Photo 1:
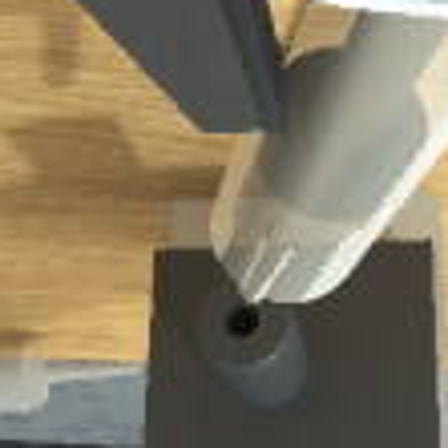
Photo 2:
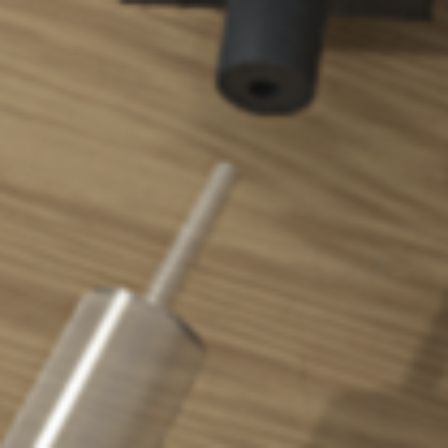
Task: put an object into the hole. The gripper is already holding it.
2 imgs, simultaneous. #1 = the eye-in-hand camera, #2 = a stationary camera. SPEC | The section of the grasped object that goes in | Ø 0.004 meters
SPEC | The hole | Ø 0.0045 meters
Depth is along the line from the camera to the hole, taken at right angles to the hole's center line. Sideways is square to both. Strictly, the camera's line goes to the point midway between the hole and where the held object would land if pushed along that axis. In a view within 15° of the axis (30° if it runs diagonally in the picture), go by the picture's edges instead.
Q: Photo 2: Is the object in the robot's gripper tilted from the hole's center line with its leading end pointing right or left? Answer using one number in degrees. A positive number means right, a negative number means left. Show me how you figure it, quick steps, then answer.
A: Leading end at [228, 170]
30 mm back along its center line: [126, 363]
If it were straight, that would be at [194, 377]
The difference has a component of 69.2 px left
At about 8.23 px/mm, that's 69.2 / 8.23 = 8.4 mm
Its tail end leans asin(8.4 / 30) = 16° that way, so its leading end points right
So: 16

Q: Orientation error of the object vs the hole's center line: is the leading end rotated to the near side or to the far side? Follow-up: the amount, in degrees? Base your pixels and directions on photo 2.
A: near side, 3°

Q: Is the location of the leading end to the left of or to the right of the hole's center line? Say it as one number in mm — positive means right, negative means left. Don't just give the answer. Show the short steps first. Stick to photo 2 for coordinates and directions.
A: Leading end at [228, 170], hole at [264, 90]
Gap along the axis ≈ 12.3 mm
Pushed straight in, it lands at [242, 91]
Its miss has a component of 22.0 px left
Scale that way ≈ 7.71 px/mm
Offset = 22.0 / 7.71 = 2.9 mm
So: -2.9

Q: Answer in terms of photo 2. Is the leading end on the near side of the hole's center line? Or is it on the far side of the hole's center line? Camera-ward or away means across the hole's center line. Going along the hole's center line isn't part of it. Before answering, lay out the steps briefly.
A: Photo 2: leading end at [228, 170], hole at [264, 90]
Photo 1: leading end at [252, 290], hole at [242, 320]
Let g be the gap along the axis, d the offset away from photo 2's camera, and s the offset to the right in photo 2
s ≈ -2.8 mm
In photo 2 it looks 10.9 mm out along the axis: 0.83 g + 0.55 d = 10.9
In photo 1 it looks 3.0 mm across the axis (right is positive): 0.65 d - 0.76 s = 3.0
Solving: g = 12.2 mm, d = 1.3 mm
So: far side
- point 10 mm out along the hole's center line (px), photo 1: [230, 300]
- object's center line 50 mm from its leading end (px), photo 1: [334, 143]
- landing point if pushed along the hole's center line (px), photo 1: [264, 315]
